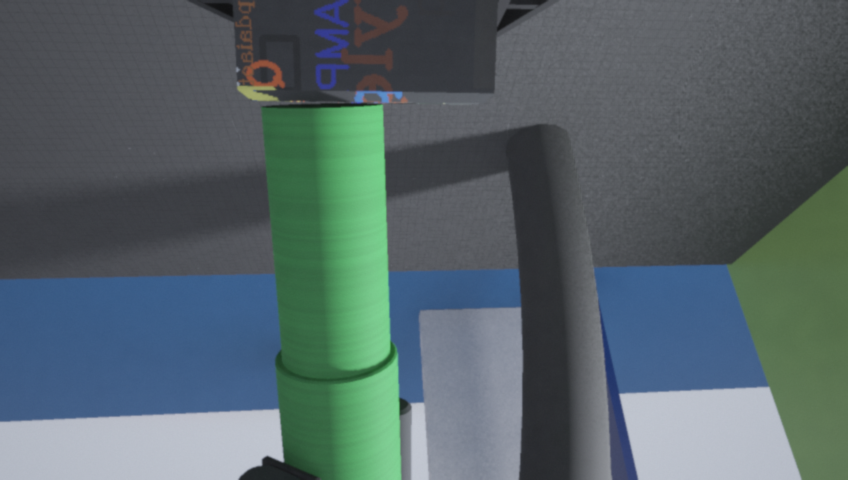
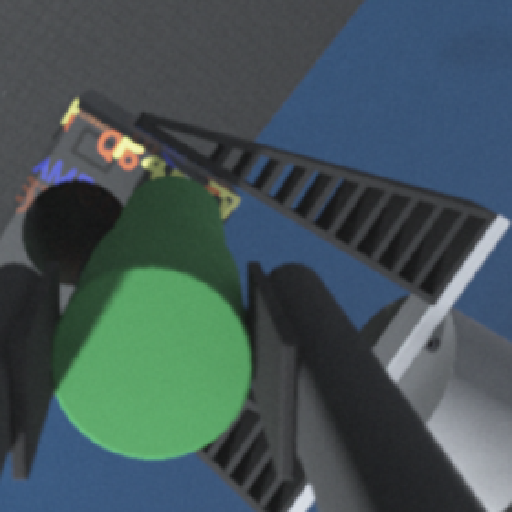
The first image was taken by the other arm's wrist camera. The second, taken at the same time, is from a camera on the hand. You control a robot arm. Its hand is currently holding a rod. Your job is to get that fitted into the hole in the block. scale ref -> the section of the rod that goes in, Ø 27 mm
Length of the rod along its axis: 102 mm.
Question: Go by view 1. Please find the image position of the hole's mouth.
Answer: (394, 103)

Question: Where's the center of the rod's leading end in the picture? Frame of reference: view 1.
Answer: (322, 105)

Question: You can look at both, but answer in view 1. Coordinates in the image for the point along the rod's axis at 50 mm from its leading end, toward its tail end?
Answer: (334, 312)

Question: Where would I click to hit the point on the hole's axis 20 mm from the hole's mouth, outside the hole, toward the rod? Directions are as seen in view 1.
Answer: (393, 180)

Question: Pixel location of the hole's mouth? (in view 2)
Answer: (76, 233)

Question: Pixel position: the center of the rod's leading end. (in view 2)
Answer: (171, 226)

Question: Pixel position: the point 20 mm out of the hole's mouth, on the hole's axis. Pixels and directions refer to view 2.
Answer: (69, 251)

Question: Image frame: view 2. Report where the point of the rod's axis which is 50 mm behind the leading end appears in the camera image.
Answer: (164, 274)

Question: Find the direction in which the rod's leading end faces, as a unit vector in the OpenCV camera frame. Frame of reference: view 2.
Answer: [0.05, -0.17, 0.98]

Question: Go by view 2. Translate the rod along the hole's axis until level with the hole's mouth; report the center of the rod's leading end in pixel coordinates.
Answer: (171, 225)

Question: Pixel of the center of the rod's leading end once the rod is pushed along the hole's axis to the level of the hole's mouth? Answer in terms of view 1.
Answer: (322, 101)

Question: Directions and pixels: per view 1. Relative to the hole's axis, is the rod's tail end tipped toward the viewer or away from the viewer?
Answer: away

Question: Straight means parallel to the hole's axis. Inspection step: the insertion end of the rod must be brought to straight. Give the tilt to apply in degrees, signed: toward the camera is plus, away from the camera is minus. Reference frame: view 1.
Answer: -2.4°

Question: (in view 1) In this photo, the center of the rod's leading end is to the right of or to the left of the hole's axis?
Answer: left

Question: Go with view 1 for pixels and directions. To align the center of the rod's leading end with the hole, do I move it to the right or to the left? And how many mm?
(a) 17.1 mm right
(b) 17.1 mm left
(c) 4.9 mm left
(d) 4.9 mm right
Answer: a

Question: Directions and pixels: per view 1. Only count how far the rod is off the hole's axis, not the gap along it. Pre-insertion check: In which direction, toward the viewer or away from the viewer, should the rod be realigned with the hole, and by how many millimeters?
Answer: Away from the viewer, 18.6 mm

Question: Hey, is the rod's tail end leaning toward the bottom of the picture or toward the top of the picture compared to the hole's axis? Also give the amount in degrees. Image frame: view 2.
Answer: up, 0.1°

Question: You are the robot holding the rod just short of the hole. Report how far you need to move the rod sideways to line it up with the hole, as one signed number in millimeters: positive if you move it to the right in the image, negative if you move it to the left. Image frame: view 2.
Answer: -25.2 mm

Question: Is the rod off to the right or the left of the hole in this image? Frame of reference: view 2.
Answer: The right
